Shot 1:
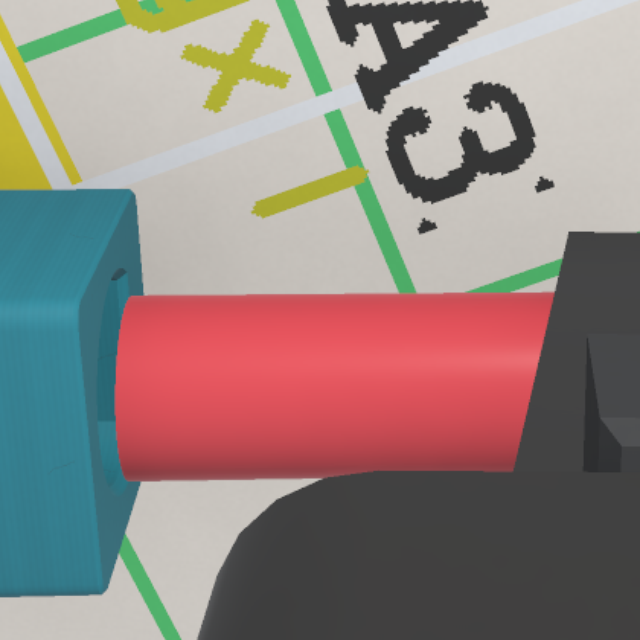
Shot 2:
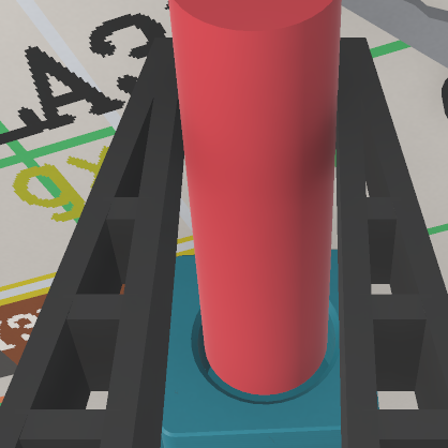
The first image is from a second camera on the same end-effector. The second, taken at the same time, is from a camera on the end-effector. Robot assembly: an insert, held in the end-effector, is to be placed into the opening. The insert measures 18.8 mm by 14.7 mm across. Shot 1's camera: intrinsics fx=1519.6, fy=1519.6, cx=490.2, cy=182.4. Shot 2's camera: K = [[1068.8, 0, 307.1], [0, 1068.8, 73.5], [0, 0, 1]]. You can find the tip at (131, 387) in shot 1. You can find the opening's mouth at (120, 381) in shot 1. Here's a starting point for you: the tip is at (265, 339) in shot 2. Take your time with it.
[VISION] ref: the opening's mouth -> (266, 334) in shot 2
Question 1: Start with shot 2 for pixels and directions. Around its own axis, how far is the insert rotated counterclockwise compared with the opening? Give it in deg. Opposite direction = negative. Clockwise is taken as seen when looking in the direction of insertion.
-3

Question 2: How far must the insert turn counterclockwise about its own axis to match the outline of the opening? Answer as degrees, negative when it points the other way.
+3

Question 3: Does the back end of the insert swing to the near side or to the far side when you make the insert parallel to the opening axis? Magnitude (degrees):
1° to the near side

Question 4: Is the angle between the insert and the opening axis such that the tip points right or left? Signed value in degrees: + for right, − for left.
-1

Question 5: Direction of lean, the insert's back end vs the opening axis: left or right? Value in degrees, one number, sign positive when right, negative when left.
+1

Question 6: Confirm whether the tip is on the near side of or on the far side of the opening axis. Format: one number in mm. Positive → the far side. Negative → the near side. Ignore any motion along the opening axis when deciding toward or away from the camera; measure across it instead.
-1.6

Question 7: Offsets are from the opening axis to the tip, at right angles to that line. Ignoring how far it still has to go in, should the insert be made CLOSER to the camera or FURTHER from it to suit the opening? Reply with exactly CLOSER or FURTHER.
FURTHER
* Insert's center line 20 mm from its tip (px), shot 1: (329, 385)
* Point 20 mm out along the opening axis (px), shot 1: (316, 378)
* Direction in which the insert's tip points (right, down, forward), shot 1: [-1.00, 0.00, -0.07]
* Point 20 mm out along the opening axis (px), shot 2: (262, 259)
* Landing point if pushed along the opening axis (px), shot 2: (266, 343)
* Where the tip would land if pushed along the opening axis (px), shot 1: (117, 387)

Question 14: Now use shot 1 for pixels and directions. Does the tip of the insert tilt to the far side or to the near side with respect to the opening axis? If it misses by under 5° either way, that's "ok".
ok
